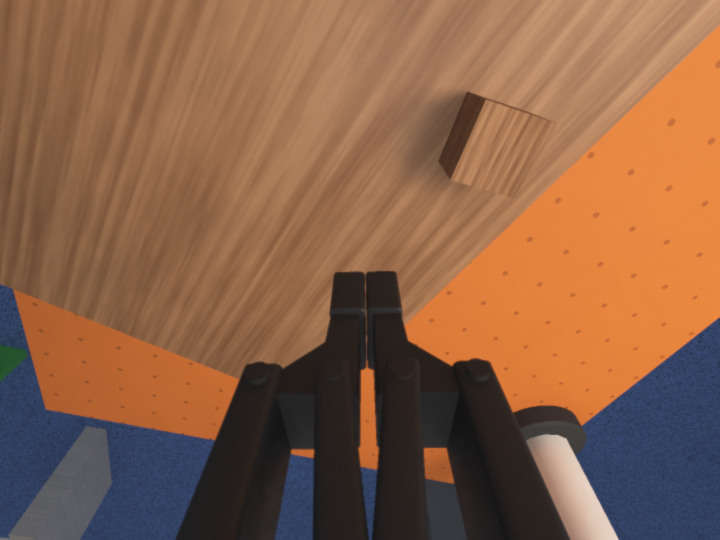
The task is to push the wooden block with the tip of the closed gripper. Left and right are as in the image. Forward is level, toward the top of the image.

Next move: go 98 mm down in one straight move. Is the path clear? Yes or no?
Yes
